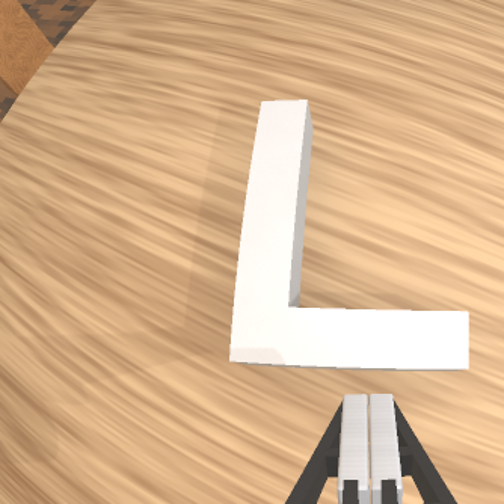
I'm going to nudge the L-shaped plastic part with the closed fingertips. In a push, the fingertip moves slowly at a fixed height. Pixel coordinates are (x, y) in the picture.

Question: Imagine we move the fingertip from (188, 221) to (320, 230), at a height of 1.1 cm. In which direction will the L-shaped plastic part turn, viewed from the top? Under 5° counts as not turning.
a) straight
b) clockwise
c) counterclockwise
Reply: b
